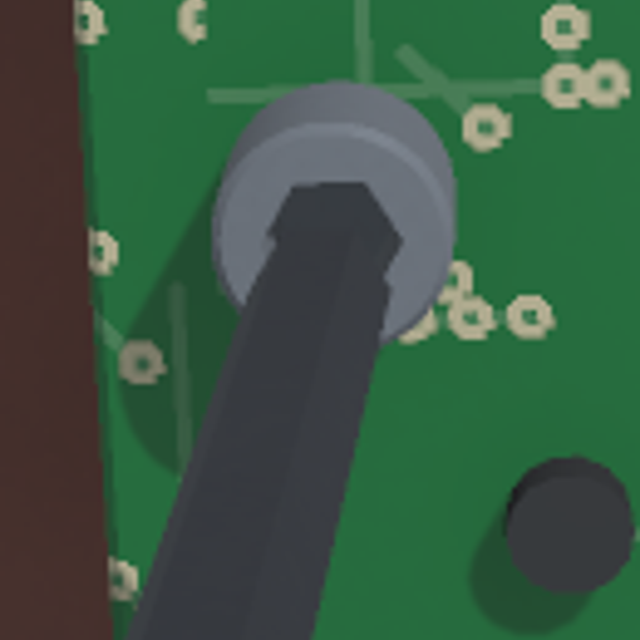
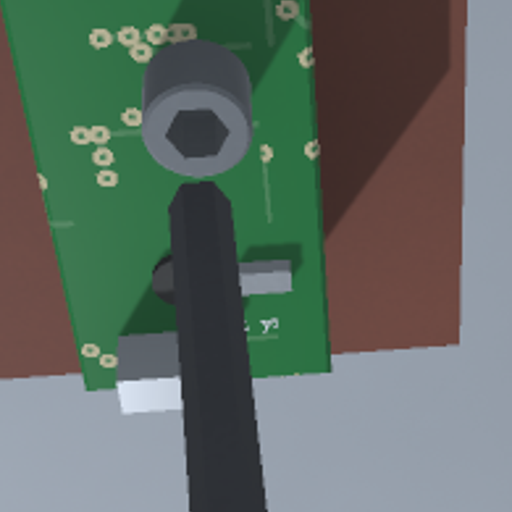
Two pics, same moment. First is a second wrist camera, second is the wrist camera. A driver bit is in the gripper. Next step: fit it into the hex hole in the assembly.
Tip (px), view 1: (321, 286)
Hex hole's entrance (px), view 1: (331, 243)
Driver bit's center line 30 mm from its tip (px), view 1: (226, 612)
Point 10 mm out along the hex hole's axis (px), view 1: (319, 318)
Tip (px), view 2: (199, 202)
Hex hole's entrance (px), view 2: (197, 133)
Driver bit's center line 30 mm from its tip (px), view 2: (222, 451)
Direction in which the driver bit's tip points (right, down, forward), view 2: [-0.14, -0.71, 0.68]
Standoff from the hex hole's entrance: 8.7 mm
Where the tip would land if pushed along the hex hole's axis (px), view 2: (198, 141)
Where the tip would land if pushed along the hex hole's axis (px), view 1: (331, 222)
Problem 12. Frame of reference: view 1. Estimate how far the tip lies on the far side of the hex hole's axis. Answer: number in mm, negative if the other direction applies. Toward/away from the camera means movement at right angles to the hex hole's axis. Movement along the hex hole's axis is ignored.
-0.8
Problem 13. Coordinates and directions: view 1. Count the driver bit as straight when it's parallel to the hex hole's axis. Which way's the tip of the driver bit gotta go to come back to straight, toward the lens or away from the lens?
Away
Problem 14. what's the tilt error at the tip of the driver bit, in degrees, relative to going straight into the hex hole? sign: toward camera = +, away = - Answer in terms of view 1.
+2°
